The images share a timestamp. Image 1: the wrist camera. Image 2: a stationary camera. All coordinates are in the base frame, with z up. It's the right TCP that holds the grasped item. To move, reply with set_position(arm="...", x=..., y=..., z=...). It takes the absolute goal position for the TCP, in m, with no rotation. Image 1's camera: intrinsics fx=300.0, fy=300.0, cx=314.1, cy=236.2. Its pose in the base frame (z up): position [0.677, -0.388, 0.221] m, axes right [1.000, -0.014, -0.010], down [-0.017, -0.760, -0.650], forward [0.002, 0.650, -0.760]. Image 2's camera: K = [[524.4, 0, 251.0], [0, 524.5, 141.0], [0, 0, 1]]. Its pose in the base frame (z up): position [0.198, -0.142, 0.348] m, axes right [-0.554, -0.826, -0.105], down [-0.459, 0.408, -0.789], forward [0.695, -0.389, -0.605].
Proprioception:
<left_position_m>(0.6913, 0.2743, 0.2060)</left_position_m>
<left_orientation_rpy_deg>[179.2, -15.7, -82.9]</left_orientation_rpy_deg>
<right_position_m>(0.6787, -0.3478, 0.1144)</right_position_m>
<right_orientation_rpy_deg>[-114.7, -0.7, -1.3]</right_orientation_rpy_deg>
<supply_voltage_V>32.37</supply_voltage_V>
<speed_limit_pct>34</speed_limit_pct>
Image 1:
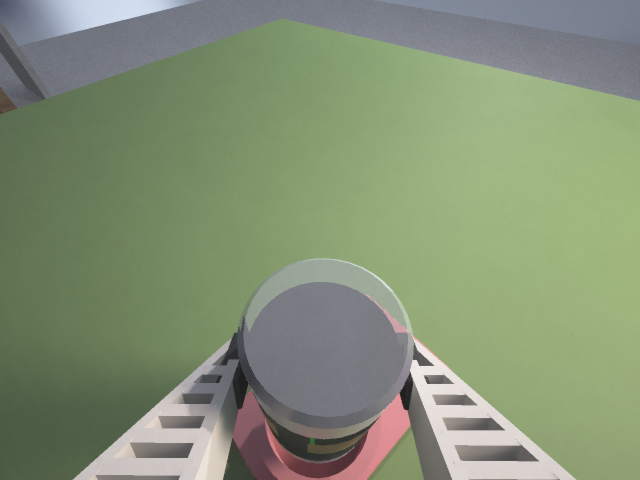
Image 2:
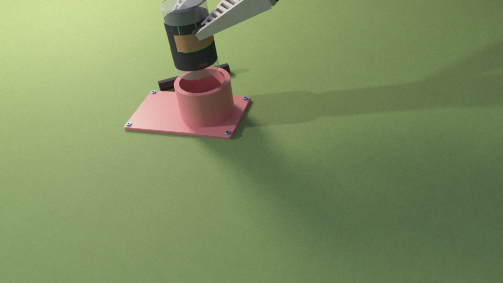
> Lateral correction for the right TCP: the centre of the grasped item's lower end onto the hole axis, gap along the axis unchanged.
set_position(arm="right", x=0.6784, y=-0.3498, z=0.1144)

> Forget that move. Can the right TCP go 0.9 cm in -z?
set_position(arm="right", x=0.6787, y=-0.3478, z=0.1054)
